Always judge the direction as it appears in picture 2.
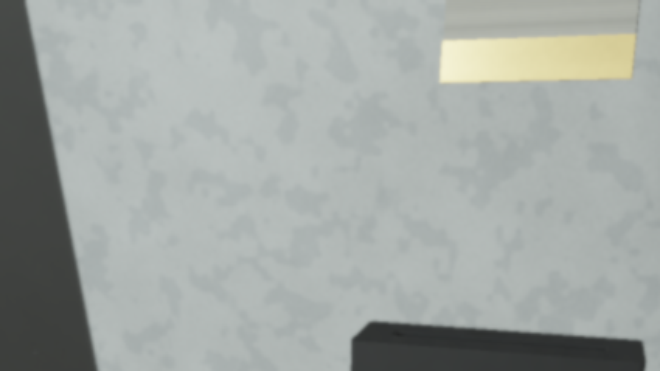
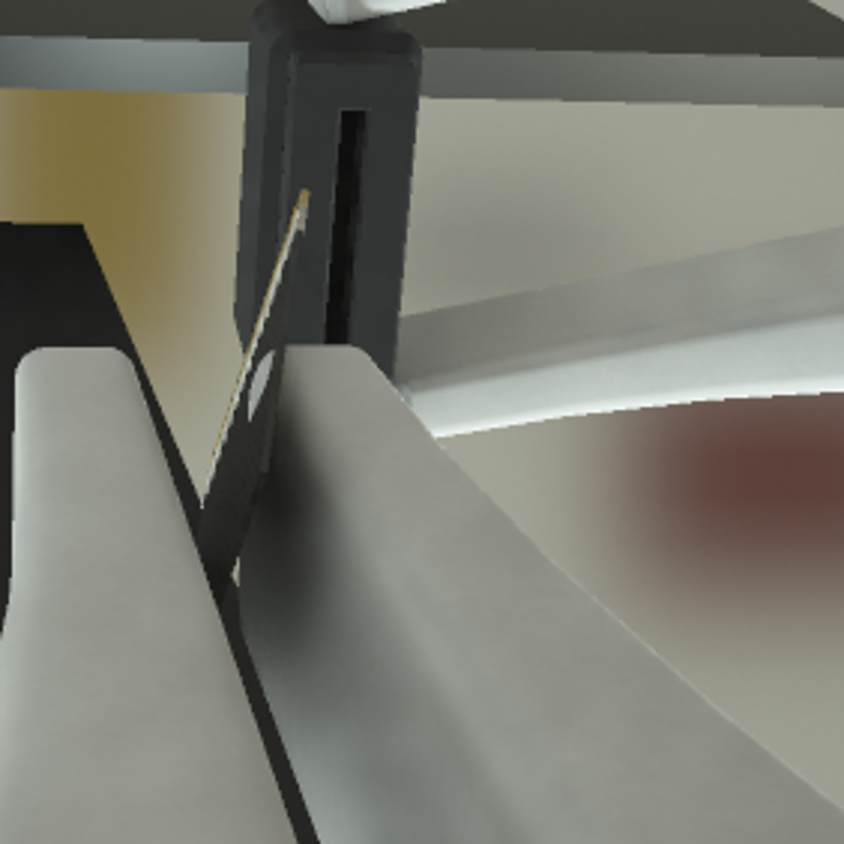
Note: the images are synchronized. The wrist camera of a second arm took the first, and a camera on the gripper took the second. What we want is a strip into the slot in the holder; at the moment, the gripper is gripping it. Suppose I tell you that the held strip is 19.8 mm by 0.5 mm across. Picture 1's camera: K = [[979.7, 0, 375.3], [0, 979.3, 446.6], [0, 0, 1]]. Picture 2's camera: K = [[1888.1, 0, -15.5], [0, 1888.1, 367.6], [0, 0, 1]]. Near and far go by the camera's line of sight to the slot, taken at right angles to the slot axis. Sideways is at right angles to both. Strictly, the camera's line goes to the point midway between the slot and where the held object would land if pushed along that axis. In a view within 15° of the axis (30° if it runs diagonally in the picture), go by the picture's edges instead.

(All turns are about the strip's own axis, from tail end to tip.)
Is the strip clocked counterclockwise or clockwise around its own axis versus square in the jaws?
clockwise
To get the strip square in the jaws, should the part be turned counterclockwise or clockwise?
counterclockwise
